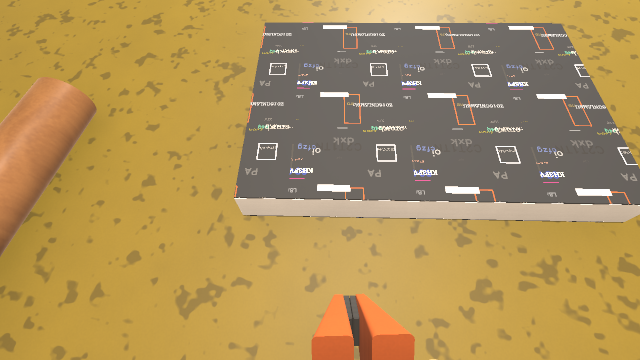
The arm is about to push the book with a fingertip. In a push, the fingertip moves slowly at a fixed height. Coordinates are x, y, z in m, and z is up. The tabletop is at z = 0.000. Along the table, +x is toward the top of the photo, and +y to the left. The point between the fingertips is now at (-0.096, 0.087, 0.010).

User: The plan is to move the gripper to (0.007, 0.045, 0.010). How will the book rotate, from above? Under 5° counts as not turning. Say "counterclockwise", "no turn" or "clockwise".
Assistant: no turn

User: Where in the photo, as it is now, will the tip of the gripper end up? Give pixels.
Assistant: (416, 112)

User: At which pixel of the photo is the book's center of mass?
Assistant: (419, 109)

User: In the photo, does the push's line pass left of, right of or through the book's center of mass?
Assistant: Through it

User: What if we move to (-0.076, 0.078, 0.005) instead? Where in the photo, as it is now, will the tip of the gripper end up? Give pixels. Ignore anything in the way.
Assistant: (365, 262)

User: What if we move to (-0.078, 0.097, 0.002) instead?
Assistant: (323, 268)
